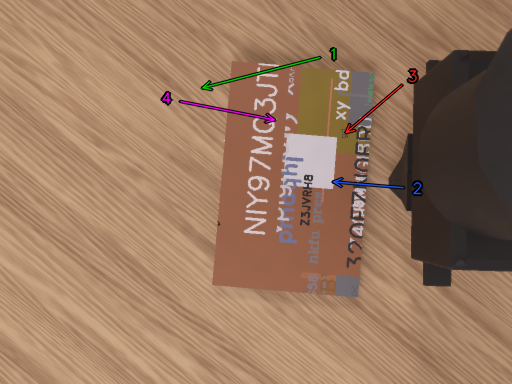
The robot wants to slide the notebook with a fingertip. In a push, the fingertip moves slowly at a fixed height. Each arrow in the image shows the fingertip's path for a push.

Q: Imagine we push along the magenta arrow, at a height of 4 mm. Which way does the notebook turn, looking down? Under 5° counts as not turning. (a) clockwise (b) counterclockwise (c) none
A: a
